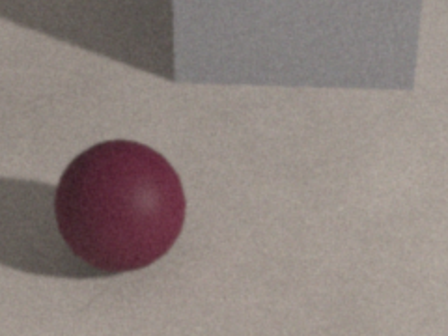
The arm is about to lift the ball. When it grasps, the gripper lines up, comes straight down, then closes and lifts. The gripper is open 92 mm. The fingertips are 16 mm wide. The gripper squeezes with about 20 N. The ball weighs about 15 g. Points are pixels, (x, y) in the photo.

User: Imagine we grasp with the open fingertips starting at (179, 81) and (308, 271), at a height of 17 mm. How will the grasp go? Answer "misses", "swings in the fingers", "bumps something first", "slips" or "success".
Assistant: misses
